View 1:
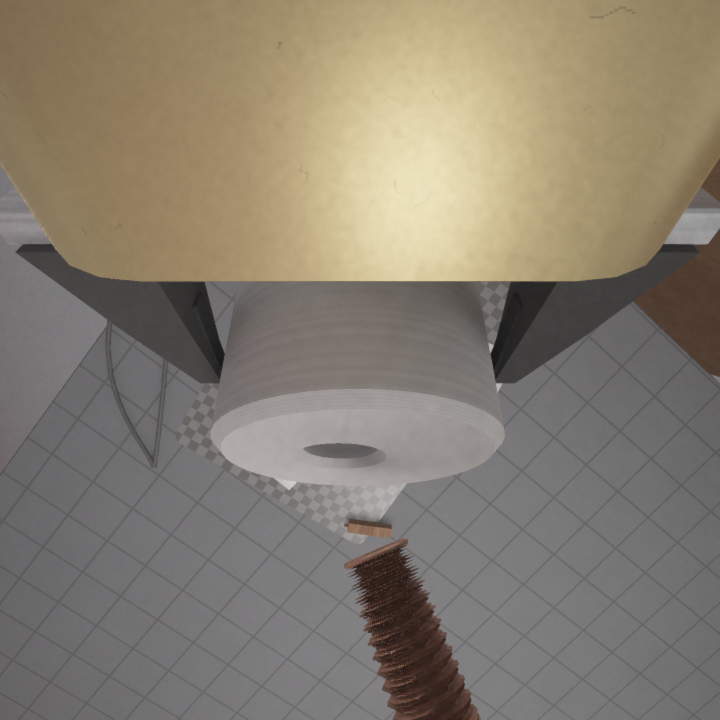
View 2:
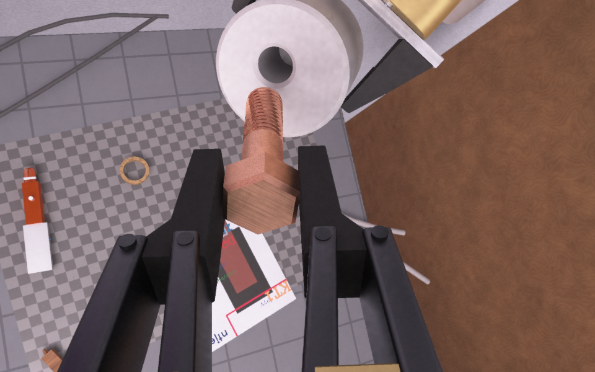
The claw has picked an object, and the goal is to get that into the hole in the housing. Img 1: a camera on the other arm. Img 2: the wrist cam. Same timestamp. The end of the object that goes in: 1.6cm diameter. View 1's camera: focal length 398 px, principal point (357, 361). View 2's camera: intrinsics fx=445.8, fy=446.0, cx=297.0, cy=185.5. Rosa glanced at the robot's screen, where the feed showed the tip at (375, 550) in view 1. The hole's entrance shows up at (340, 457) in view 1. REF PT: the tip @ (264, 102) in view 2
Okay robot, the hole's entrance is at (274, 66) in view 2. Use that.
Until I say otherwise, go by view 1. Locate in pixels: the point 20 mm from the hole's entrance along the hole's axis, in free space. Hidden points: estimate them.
(338, 555)

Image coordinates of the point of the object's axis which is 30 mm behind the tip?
(434, 713)

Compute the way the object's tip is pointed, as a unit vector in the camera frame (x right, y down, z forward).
[-0.36, -0.83, 0.44]

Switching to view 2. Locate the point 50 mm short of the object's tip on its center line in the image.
(261, 175)

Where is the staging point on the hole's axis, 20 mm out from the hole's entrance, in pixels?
(260, 76)

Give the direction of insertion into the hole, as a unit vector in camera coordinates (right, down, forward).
[0.24, -0.46, 0.86]

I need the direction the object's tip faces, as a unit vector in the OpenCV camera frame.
[-0.04, -0.67, 0.75]

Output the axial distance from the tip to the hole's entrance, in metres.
0.0187 m

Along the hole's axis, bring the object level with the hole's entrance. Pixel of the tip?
(276, 90)

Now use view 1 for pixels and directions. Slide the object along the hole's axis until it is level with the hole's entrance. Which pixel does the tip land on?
(373, 466)

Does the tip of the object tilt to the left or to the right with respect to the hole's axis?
Left

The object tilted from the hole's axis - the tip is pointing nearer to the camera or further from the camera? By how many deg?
Nearer, 1°

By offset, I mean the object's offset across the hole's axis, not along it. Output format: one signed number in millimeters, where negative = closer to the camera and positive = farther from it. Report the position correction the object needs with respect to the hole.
-8.3

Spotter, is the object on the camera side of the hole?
No

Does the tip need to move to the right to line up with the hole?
No

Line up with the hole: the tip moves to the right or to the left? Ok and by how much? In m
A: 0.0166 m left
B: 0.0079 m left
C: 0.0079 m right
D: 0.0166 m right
B

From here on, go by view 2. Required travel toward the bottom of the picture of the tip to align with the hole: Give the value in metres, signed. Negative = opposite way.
-0.0114

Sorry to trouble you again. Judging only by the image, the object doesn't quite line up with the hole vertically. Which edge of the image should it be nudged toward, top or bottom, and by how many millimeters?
Top, 11.4 mm
